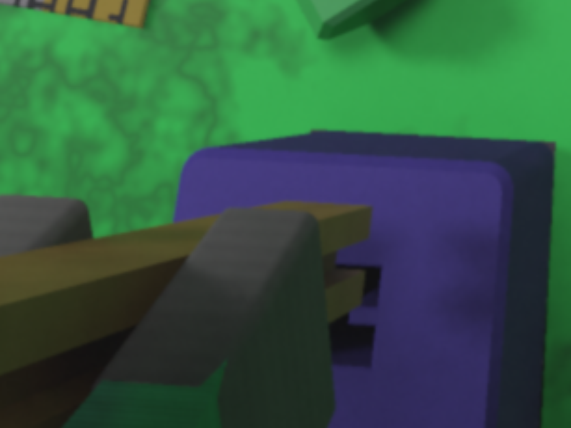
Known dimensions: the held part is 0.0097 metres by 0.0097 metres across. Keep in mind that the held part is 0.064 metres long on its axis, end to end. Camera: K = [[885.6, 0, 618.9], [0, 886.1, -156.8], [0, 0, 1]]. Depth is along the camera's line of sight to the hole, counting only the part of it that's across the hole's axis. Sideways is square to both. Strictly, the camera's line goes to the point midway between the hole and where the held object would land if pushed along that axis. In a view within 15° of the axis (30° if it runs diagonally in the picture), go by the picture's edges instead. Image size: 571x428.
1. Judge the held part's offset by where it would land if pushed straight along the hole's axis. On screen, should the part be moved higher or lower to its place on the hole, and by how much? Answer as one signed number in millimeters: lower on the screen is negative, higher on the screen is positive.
-6 mm

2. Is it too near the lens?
Yes

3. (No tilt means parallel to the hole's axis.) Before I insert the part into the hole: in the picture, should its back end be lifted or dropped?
Dropped

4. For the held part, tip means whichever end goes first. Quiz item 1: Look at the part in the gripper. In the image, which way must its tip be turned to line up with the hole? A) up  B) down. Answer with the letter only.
A
